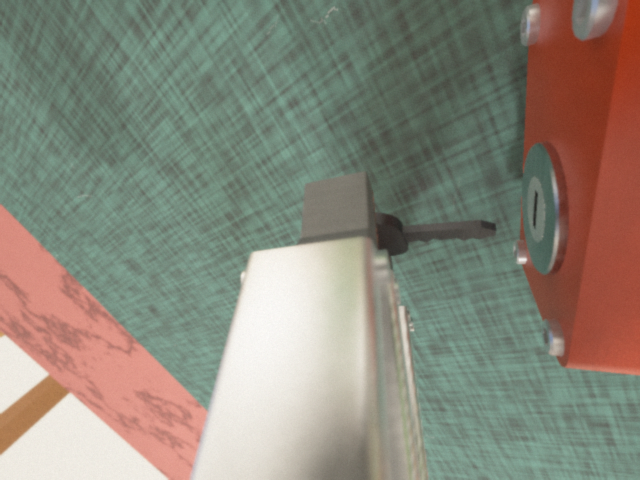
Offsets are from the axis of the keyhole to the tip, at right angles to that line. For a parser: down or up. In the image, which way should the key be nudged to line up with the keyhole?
up
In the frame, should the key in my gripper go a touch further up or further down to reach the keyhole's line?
up
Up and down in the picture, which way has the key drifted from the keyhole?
Down
